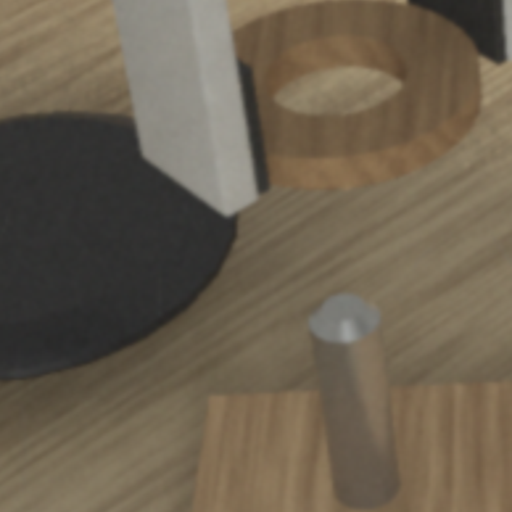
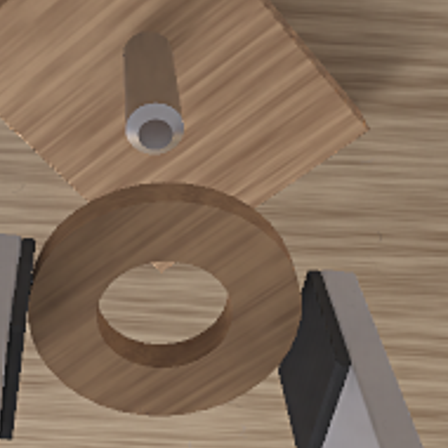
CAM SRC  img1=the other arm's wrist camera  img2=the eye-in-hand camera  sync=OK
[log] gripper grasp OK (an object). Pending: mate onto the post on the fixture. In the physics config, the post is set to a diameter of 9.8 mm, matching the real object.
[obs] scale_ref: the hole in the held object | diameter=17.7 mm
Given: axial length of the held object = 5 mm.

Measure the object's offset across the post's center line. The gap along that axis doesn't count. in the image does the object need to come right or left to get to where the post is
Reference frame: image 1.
left
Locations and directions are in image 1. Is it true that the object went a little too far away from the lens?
No
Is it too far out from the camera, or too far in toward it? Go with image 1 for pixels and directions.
Too far in toward the camera, 4.2 mm.
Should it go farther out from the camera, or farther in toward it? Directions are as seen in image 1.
Farther out from the camera, 4.2 mm.
